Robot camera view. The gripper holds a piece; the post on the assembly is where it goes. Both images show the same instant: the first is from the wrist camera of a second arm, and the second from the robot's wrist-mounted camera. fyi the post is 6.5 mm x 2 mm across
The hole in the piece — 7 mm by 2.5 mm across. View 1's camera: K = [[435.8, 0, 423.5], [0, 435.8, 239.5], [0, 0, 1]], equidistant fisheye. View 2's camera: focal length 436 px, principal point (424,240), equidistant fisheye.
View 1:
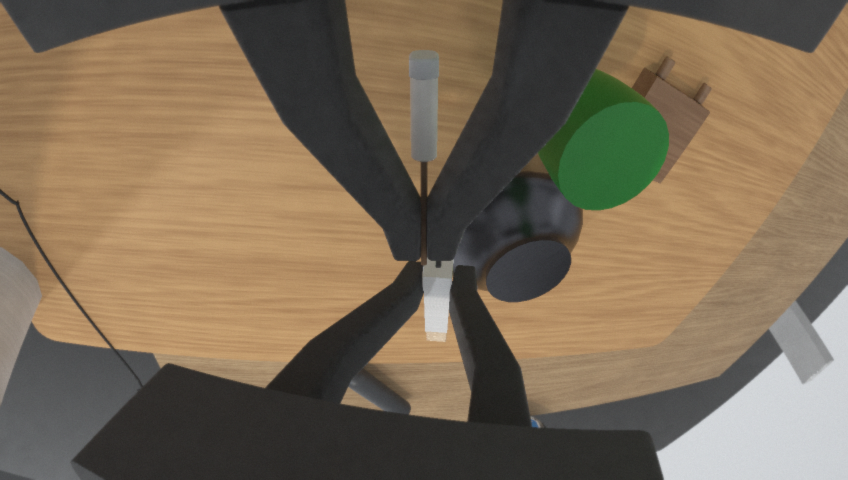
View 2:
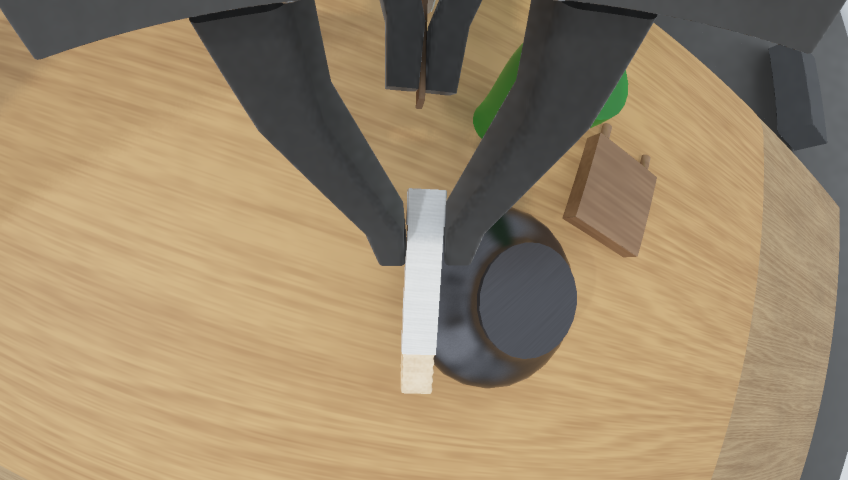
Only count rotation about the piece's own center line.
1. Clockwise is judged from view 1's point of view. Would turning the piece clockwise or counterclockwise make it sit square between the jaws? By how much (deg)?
Clockwise, 3°
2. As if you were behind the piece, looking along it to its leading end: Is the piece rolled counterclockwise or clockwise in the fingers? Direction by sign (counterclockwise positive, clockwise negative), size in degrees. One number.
-3
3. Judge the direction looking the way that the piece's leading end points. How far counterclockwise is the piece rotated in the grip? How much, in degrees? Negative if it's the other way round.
-3
